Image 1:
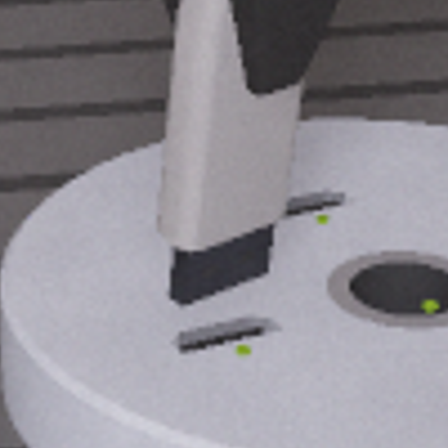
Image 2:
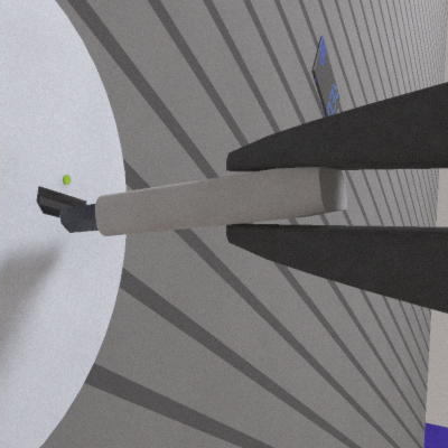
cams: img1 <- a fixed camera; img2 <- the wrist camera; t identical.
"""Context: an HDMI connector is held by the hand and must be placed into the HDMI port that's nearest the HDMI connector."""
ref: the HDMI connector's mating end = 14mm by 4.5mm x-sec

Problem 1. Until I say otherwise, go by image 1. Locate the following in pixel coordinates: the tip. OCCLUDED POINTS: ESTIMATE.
(213, 283)

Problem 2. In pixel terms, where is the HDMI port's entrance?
(223, 332)

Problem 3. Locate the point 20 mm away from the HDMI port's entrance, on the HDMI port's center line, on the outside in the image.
(228, 191)

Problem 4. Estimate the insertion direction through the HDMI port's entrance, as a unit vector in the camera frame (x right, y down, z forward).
[0.05, 0.87, 0.50]

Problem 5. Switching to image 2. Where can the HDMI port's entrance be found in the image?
(62, 205)

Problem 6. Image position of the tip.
(84, 219)

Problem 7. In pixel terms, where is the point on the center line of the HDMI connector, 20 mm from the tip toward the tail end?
(176, 208)

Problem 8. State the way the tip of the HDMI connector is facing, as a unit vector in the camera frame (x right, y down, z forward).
[-0.82, 0.12, 0.56]

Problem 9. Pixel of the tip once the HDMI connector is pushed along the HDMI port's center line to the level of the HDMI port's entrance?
(61, 219)

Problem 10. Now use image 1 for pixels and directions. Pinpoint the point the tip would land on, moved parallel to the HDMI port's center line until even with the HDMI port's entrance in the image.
(212, 323)

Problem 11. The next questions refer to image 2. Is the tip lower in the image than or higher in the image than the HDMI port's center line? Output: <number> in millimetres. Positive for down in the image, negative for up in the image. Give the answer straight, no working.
2.6

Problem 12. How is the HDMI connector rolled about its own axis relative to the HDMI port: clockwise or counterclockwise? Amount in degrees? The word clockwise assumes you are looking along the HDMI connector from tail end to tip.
12° counterclockwise

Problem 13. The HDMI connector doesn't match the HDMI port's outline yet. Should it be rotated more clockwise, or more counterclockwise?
It should be rotated more clockwise.

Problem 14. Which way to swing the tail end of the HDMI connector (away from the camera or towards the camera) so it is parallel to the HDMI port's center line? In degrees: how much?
0°

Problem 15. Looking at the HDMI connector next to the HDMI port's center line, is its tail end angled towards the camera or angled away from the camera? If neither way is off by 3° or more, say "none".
none

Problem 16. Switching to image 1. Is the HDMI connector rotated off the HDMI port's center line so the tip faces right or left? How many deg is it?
4° left
